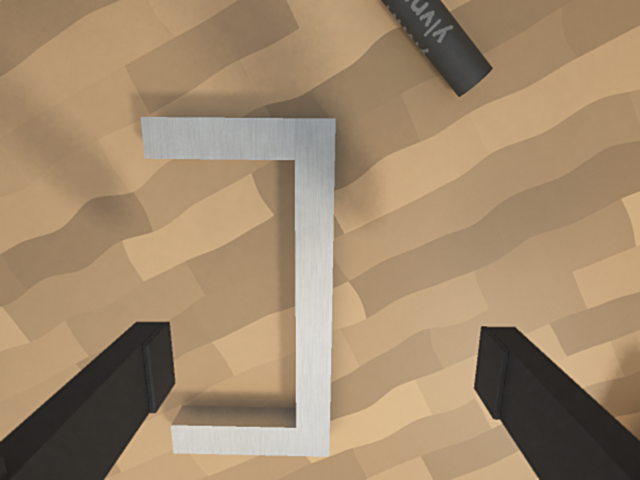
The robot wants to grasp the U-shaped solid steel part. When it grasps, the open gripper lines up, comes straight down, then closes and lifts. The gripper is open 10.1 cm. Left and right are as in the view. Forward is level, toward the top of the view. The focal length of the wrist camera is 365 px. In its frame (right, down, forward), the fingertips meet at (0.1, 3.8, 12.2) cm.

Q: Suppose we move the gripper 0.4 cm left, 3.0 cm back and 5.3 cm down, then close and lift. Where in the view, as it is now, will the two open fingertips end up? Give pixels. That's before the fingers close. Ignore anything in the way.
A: (214, 349) and (418, 353)

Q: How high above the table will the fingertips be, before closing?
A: 0.8 cm

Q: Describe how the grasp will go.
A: It's held firmly, and lifts cleanly.
